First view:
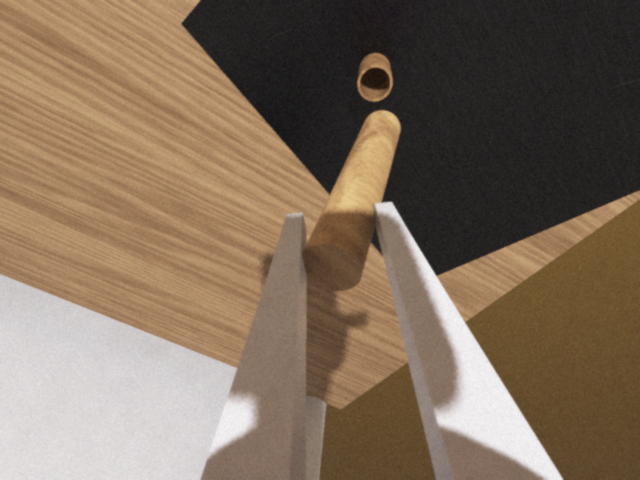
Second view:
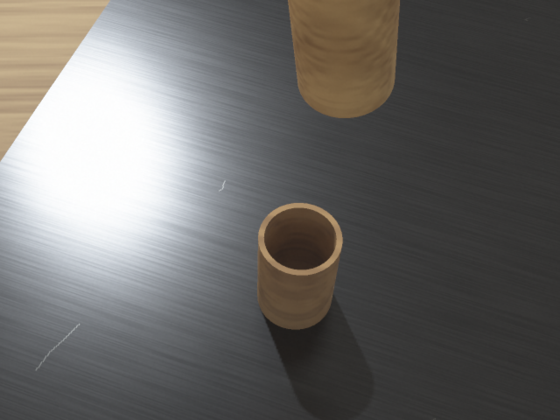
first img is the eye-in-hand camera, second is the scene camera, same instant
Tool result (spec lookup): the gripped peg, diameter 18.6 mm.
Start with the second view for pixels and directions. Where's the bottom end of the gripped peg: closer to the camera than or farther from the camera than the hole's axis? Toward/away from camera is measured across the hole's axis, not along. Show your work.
The second view: leading end at (345, 77), hole at (300, 238)
The first view: leading end at (381, 129), hole at (374, 83)
Let g be the gap along the axis, d the offset away from the second view's camera, and s the offset to the right in the second view
s ≈ 5.6 mm
In the second view it looks 31.4 mm out along the axis: 0.52 g + 0.85 d - 0.02 s = 31.4
In the first view it looks 21.1 mm out along the axis: 0.26 g - 0.67 d + 0.7 s = 21.1
Solving: g = 62.7 mm, d = -1.3 mm
So: closer
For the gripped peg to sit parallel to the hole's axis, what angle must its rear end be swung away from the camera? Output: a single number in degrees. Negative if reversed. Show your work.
If it were straight, the gripped peg would be seen about 43° from end-on
It's seen about 36° from end-on
Its rear end leans 43 - 36 = 7° closer to the camera, so its leading end points farther from the camera
So: 7
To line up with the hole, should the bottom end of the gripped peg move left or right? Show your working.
Leading end at (345, 77), hole at (300, 238)
Gap along the axis ≈ 62.9 mm
Pushed straight in, it lands at (321, 245)
Its miss has a component of 21.6 px right
Scale that way ≈ 3.86 px/mm
Offset = 21.6 / 3.86 = 5.6 mm
So: left
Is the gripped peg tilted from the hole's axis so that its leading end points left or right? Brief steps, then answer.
Leading end at (345, 77)
10 mm back along its center line: (345, 44)
If it were straight, that would be at (351, 39)
The difference has a component of 5.9 px left
At about 5.57 px/mm, that's 5.9 / 5.57 = 1.1 mm
Its rear end leans asin(1.1 / 10) = 6° that way, so its leading end points right
So: right
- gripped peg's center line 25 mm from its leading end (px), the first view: (373, 150)
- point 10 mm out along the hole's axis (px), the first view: (375, 88)
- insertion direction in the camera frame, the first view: [0.11, -0.62, 0.78]
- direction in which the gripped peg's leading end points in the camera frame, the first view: [0.27, -0.62, 0.73]
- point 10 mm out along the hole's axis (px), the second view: (302, 217)
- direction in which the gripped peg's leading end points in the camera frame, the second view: [0.09, 0.45, 0.89]
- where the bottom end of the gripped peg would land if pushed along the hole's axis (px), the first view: (379, 91)
